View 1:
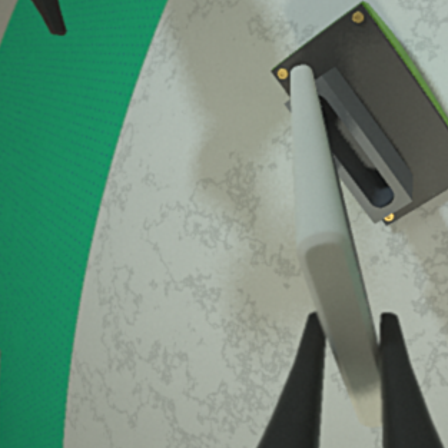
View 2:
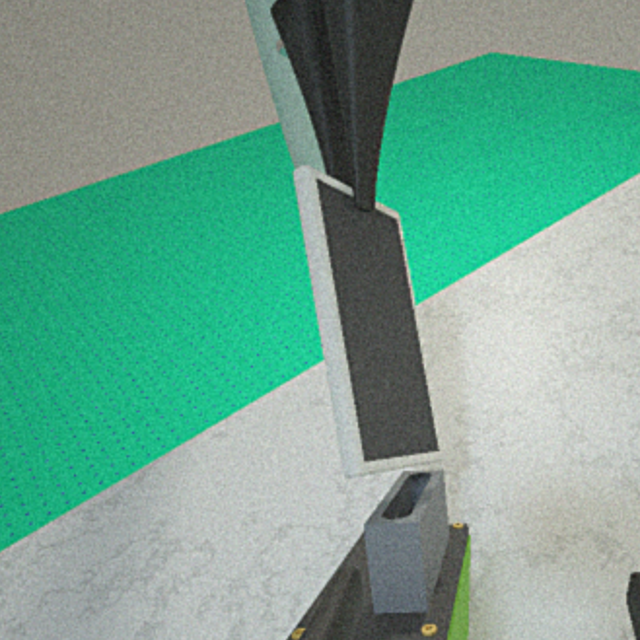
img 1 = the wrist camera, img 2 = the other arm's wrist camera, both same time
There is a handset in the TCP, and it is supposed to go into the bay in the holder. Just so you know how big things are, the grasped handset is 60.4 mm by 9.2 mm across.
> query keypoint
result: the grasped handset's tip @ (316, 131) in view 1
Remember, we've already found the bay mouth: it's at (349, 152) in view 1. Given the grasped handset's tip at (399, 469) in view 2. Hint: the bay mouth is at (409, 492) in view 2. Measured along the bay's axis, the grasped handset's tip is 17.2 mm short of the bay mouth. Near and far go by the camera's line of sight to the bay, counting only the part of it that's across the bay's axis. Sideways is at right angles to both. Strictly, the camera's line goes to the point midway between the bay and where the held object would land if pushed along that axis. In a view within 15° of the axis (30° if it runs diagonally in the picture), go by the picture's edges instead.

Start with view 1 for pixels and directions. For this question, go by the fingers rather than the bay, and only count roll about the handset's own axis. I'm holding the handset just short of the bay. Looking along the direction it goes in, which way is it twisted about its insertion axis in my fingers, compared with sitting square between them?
Counterclockwise

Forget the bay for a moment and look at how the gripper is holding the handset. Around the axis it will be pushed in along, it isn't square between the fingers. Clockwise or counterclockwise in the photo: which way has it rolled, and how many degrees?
counterclockwise, 12.5 degrees

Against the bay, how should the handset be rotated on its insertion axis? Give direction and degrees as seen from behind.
Anticlockwise 24.1°

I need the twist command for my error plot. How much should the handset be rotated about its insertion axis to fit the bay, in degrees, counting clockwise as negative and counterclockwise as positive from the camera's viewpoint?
24.1°

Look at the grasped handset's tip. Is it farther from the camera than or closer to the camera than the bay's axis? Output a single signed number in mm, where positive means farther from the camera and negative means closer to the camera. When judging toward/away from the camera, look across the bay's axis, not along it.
-6.3

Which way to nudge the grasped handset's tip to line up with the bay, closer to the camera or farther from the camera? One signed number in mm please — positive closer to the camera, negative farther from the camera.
-6.3

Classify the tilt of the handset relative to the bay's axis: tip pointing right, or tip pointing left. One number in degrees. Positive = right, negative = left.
-16.1
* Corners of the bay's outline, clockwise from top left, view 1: (297, 106), (319, 90), (398, 198), (376, 211)
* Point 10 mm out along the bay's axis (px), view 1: (346, 159)
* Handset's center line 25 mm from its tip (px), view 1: (320, 154)
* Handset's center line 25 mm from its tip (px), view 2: (389, 412)
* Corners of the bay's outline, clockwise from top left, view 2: (409, 473), (433, 472), (409, 518), (378, 519)
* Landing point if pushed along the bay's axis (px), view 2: (403, 507)
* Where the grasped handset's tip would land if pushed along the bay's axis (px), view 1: (323, 122)

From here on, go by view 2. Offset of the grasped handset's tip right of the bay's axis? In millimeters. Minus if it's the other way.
-3.4

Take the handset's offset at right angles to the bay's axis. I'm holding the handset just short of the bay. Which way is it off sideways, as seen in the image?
Left.
